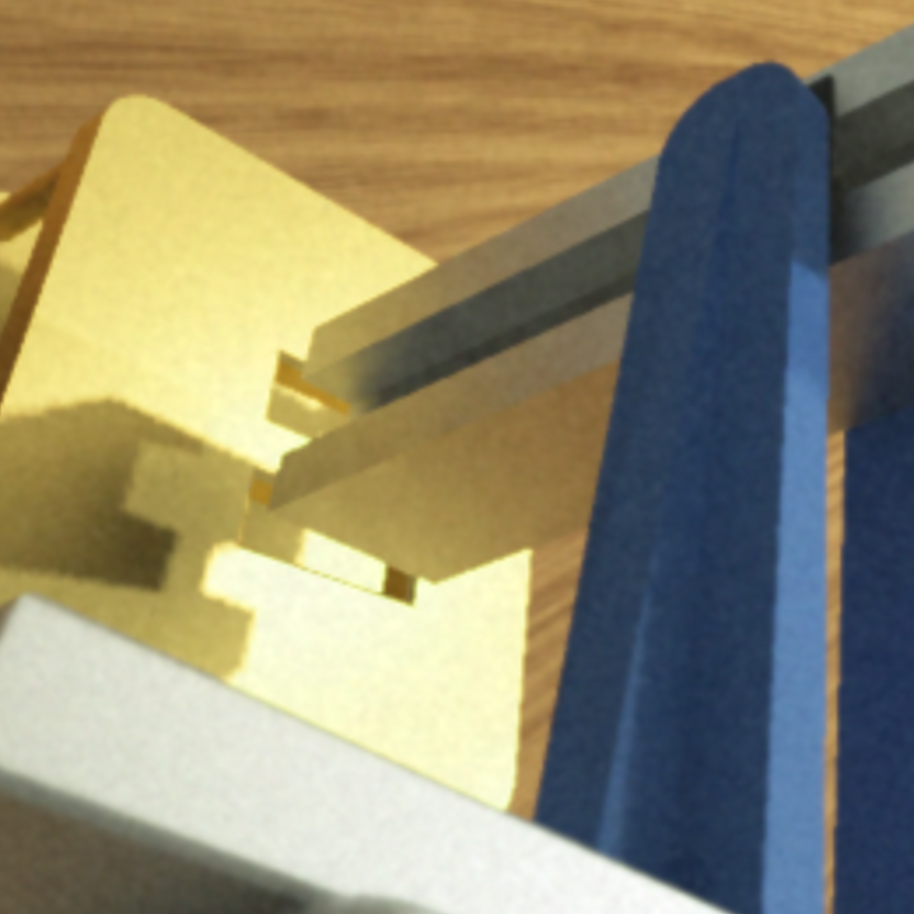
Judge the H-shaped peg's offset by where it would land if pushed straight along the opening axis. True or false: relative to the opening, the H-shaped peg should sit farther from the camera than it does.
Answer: True
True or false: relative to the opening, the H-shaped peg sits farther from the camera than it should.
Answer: False
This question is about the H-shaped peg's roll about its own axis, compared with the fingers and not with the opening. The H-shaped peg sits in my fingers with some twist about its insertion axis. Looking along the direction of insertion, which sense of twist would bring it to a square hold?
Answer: Clockwise
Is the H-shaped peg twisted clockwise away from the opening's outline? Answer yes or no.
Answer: Yes
